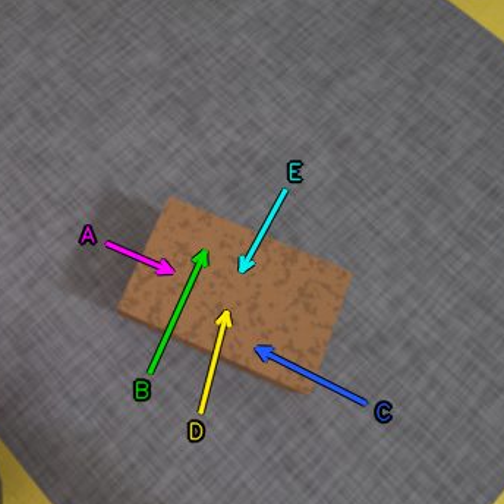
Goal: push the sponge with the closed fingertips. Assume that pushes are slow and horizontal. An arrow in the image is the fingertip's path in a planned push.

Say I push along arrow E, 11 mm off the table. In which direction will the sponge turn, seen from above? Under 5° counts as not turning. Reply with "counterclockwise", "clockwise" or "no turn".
no turn
